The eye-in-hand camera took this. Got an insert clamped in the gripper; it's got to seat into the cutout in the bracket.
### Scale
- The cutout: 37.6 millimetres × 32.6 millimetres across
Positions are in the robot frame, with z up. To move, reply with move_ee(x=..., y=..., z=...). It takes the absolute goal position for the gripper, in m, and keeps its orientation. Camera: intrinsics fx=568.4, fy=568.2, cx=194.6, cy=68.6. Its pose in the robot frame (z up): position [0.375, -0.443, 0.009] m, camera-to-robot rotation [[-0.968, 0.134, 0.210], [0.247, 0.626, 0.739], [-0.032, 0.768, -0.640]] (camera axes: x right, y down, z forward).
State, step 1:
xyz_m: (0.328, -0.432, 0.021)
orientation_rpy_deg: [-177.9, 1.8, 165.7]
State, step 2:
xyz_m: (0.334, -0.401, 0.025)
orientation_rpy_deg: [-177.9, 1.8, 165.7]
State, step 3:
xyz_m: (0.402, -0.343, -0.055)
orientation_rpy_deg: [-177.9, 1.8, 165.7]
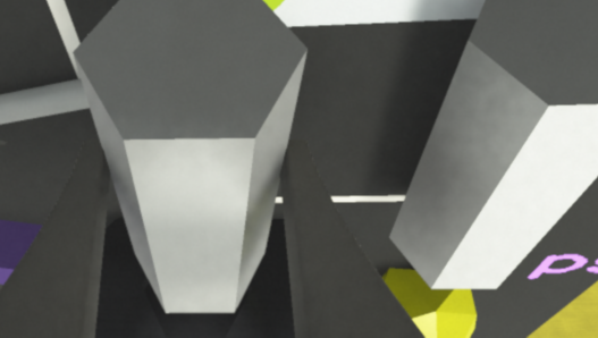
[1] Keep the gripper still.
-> move_ee(x=0.402, y=-0.343, z=-0.055)

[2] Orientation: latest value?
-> [-177.9, 1.8, 165.7]
